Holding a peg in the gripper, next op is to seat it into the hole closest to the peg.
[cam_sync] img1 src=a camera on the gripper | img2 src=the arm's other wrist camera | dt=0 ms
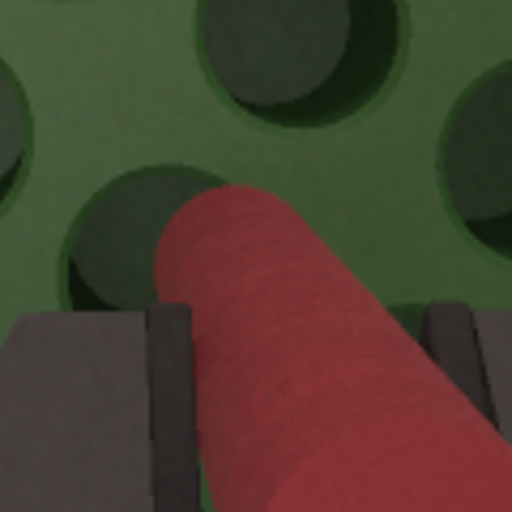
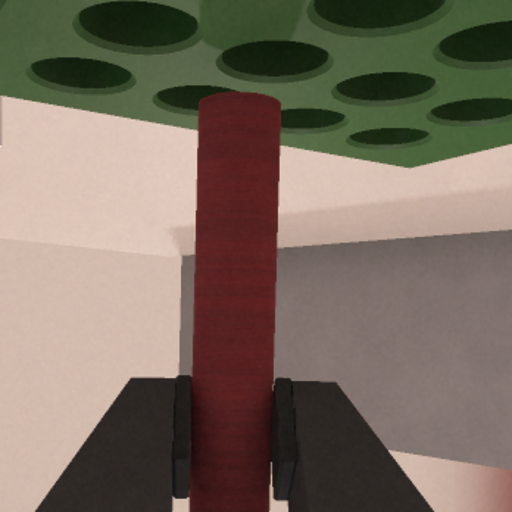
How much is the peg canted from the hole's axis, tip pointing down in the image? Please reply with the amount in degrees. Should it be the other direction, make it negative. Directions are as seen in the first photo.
0

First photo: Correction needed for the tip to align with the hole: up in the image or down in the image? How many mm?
down, 1.3 mm

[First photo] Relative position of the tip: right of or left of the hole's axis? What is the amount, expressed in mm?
right, 4.6 mm
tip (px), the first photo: [236, 269]
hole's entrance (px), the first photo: [168, 278]
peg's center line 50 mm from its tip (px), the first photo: [320, 422]
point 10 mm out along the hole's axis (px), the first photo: [175, 299]
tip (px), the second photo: [239, 105]
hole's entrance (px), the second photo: [274, 63]
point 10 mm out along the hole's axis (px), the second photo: [272, 136]
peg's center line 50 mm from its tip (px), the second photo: [230, 455]
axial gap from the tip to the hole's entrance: 5.4 mm
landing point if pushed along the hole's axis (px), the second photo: [240, 66]
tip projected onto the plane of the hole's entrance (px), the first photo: [230, 258]

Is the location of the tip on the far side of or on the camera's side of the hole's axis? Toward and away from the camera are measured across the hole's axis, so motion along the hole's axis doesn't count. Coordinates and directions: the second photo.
far side

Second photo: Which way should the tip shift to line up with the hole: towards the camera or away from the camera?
towards
